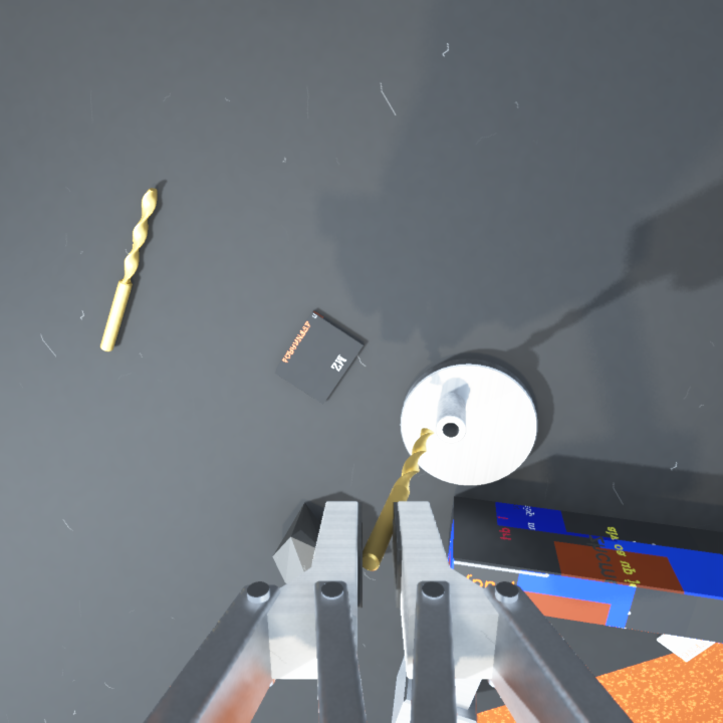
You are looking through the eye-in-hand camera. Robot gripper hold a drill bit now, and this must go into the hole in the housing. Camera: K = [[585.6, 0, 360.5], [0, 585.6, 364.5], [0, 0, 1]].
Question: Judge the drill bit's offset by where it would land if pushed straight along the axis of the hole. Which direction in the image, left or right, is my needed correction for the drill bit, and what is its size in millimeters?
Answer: Right, 8.0 mm
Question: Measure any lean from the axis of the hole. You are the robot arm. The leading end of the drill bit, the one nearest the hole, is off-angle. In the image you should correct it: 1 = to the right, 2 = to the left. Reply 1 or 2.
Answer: 2
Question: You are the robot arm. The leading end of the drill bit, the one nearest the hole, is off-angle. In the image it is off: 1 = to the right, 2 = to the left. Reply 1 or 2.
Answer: 1
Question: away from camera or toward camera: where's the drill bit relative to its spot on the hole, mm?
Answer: toward camera, 0.9 mm
